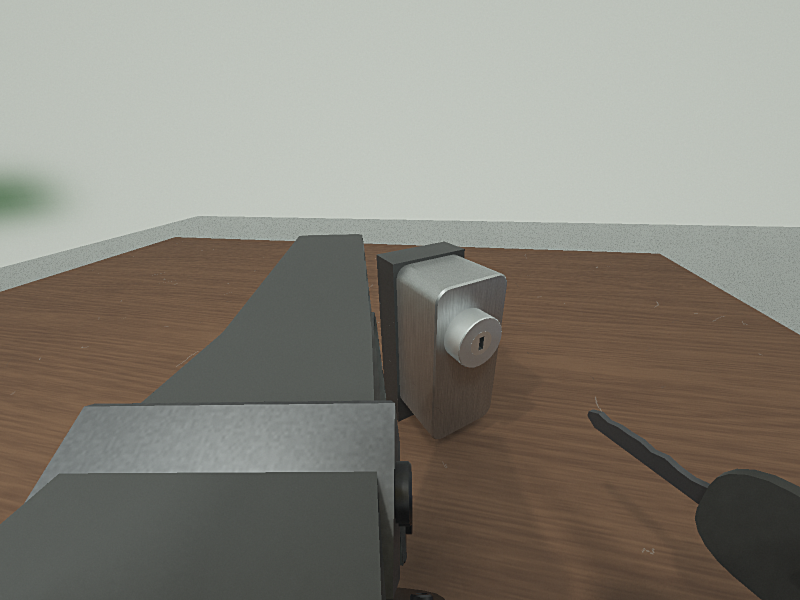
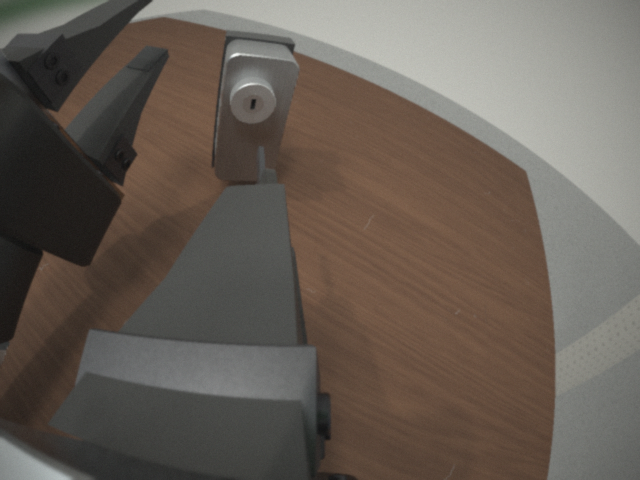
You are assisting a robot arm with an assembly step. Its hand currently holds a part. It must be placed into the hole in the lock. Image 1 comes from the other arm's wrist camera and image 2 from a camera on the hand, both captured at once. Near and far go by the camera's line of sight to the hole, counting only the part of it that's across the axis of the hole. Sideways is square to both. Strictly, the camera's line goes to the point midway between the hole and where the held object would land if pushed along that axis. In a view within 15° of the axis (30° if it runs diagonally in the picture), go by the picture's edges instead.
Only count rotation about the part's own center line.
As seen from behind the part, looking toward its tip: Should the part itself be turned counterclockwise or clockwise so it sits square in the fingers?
counterclockwise
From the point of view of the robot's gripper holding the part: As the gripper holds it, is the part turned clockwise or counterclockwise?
clockwise
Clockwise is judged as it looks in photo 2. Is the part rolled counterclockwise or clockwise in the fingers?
clockwise
